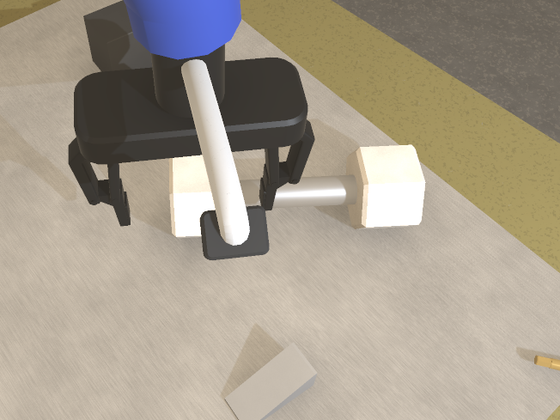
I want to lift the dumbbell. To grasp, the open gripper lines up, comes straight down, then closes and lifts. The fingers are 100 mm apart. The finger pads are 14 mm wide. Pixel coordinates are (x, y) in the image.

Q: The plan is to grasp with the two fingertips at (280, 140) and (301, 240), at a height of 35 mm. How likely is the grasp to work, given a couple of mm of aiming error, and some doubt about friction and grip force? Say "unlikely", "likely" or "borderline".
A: borderline
